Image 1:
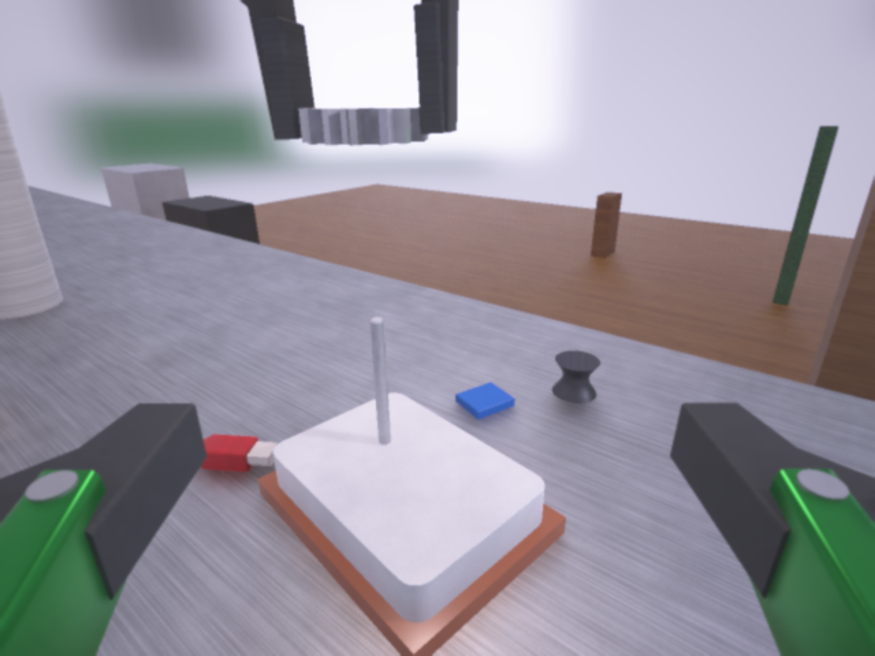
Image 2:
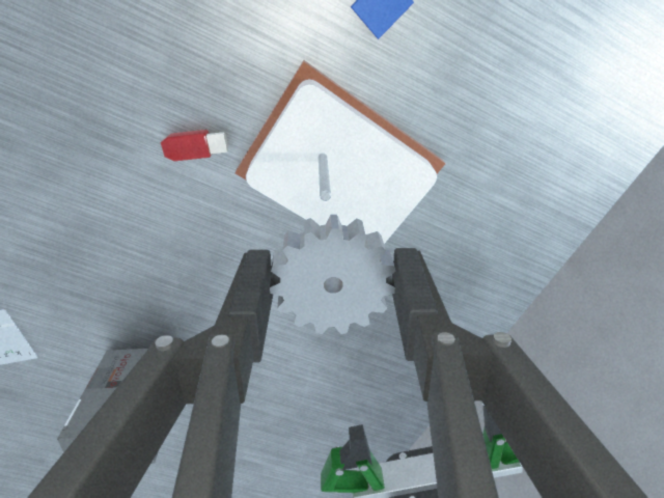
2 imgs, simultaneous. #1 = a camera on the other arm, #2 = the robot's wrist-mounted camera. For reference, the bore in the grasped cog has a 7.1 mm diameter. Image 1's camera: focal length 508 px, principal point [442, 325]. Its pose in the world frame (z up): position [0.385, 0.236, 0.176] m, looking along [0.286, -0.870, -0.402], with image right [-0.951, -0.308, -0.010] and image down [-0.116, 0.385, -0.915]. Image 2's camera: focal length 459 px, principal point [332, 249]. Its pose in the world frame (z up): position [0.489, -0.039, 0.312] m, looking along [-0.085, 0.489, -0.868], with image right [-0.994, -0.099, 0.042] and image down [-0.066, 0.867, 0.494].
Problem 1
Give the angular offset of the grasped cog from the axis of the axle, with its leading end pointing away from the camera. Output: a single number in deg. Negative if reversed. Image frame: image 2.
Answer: 0.0
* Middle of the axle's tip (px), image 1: [376, 319]
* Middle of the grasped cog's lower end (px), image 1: [366, 141]
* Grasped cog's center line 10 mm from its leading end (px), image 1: [364, 111]
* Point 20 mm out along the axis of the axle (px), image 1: [373, 274]
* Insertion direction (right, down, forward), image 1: [0.01, 0.92, 0.40]
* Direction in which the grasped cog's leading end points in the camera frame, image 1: [0.01, 0.92, 0.40]
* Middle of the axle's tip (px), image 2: [325, 196]
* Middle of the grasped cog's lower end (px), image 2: [332, 268]
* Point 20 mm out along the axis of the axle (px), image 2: [326, 212]
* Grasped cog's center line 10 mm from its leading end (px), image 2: [333, 283]
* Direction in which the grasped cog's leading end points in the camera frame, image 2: [-0.04, -0.49, 0.87]
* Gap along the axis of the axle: 71.7 mm
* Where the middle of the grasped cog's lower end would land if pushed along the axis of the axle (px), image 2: [326, 195]
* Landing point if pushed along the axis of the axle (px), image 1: [378, 318]
